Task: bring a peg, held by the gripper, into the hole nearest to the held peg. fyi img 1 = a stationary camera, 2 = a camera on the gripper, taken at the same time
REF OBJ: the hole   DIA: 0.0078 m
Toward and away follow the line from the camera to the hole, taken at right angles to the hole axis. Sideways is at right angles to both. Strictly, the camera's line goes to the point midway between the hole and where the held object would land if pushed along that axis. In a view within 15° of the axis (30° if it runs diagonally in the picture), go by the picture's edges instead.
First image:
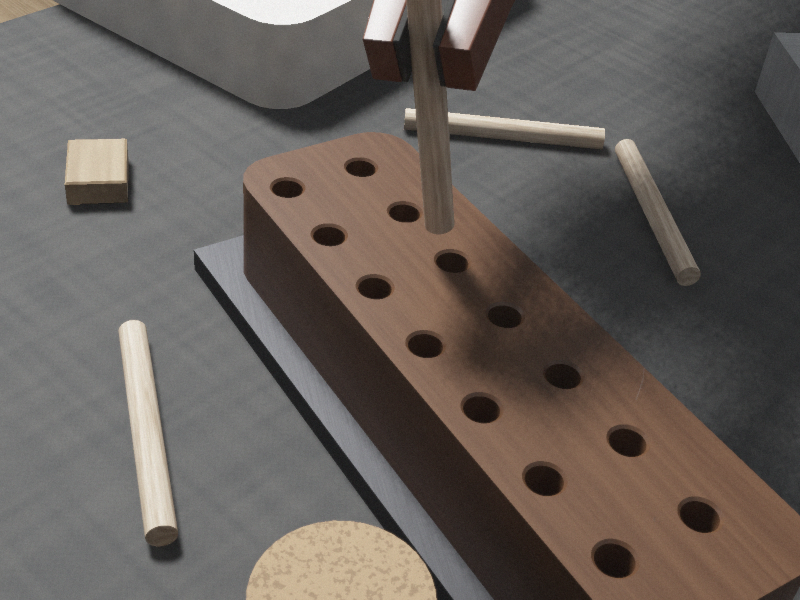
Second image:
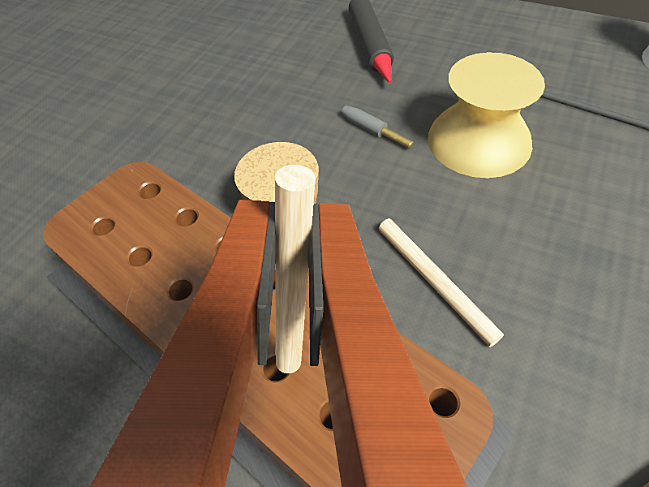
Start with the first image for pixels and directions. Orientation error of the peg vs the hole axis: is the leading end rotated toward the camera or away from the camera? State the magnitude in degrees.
Away, 5 degrees

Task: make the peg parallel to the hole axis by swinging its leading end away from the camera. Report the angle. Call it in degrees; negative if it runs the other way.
-5

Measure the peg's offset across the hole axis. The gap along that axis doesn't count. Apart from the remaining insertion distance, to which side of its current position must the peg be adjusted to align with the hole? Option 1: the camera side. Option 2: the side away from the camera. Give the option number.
1

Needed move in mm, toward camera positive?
2.5 mm

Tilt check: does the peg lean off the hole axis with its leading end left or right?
Right

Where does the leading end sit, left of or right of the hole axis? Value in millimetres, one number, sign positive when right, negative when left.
-4.2

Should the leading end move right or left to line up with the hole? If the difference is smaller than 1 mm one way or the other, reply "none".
Right
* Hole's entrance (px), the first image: (452, 260)
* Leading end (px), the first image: (439, 224)
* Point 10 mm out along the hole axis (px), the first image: (457, 227)
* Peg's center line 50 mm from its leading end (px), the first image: (426, 41)
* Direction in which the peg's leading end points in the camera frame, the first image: [0.07, 0.72, 0.69]
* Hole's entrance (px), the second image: (276, 367)
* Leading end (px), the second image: (288, 361)
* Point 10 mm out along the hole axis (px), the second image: (271, 354)
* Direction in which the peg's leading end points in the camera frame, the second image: [-0.08, 0.67, 0.74]
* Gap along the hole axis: 8.3 mm
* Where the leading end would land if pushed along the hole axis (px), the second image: (291, 372)
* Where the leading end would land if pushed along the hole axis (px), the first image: (435, 251)
